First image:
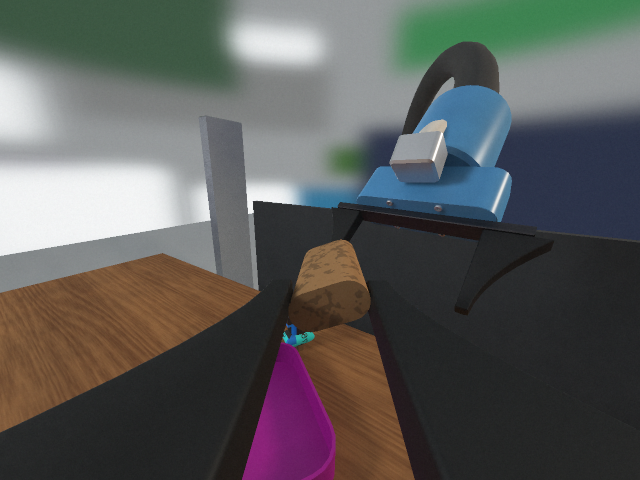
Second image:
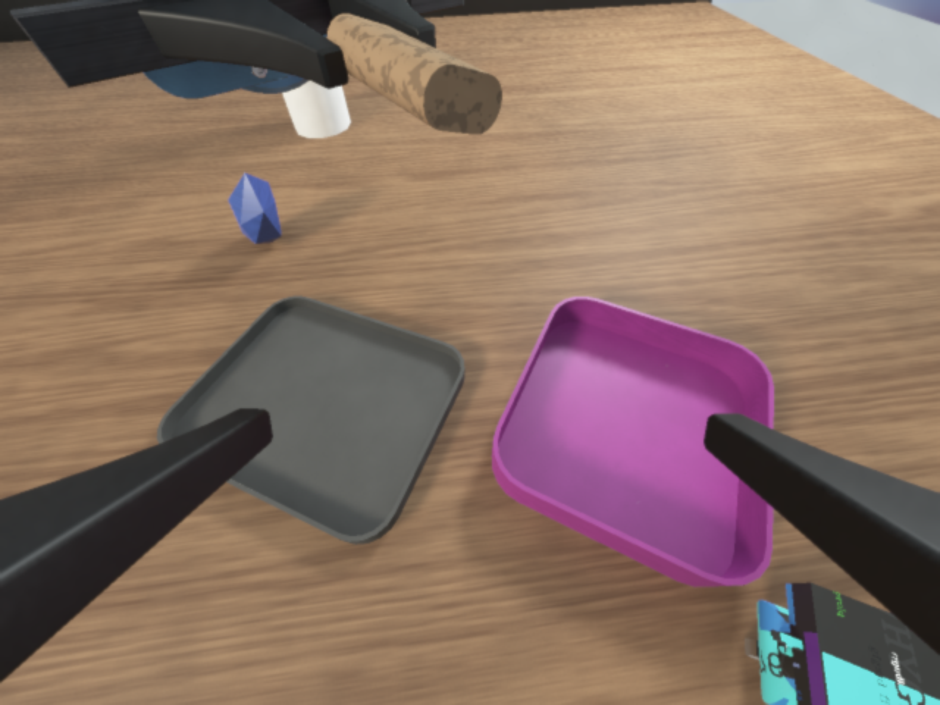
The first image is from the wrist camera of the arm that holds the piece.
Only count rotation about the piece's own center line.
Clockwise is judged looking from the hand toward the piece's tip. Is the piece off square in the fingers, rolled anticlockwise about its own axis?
Yes
